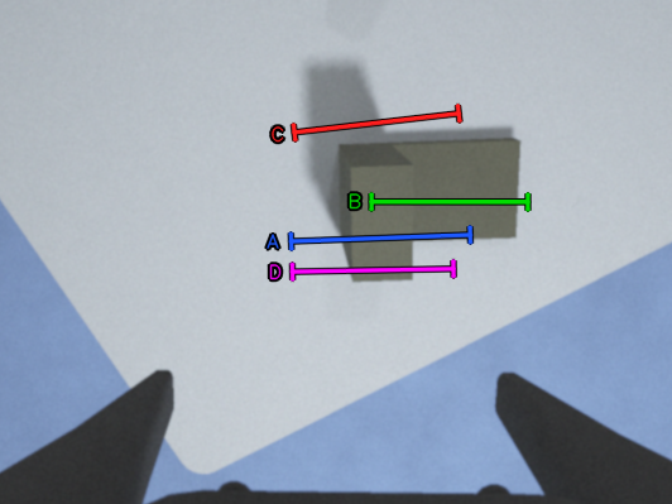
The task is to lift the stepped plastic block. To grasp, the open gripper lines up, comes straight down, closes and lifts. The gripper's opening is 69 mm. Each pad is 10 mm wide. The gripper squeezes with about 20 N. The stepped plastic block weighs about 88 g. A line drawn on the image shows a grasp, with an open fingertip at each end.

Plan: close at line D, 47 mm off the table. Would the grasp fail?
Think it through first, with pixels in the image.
Open fingertips: [292, 271] and [453, 268]
Way in: clear.
The fingers overlap it by 14 mm from their tips.
Width at the pads: 24 mm
Once gripped, the pads press on it head-on.
Weight: about 88 g
Center of mass: [395, 201], 26 mm horizontally from the middle of where it's gripped
The pads can hold that.
Answer: No
